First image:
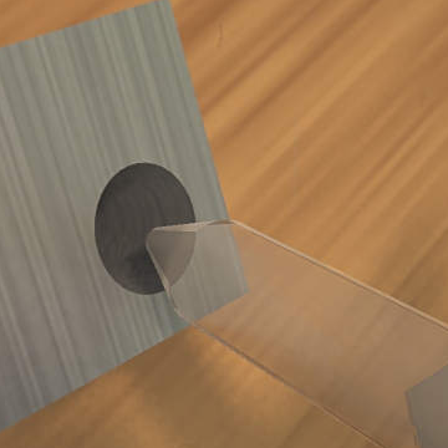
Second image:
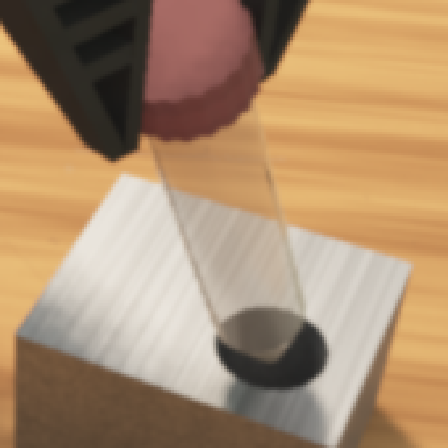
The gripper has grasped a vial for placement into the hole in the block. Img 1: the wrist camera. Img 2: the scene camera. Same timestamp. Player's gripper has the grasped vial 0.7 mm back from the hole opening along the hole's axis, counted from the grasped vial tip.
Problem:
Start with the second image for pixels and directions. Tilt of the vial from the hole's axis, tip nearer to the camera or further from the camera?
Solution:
Further
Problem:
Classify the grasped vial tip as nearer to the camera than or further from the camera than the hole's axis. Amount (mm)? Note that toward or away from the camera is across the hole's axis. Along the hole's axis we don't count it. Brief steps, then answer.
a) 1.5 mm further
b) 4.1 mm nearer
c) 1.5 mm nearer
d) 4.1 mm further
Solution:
The second image: tip at x=270, y=351, hole at x=271, y=347
The first image: tip at x=156, y=239, hole at x=147, y=228
Let g be the gap along the axis, d the offset away from the second image's camera, and s the offset to the right in the second image
s ≈ 0.0 mm
In the second image it looks -0.6 mm out along the axis: 0.69 g + 0.73 d = -0.6
In the first image it looks 1.0 mm out along the axis: 0.64 g - 0.38 d + 0.67 s = 1.0
Solving: g = 0.7 mm, d = -1.5 mm
Final answer: c
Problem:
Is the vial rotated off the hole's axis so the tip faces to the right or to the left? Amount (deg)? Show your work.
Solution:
Tip at x=270, y=351
50 mm back along its center line: x=204, y=135
If it were straight, that would be at x=323, y=54
The difference has a component of 100.9 px to the left
At about 9.05 px/mm, that's 100.9 / 9.05 = 11.1 mm
Its rear end leans asin(11.1 / 50) = 13° that way, so its tip points to the right
Final answer: 13° right
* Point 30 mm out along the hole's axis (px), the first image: x=348, y=218
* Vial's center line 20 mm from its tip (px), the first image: x=266, y=302
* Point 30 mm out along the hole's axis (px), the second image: x=300, y=184
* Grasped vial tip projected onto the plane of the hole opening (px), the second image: x=270, y=355
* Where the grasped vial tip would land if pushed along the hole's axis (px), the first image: x=152, y=239
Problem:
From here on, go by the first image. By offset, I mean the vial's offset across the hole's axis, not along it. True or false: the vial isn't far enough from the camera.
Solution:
False
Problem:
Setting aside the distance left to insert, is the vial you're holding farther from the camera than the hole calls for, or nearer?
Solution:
Farther
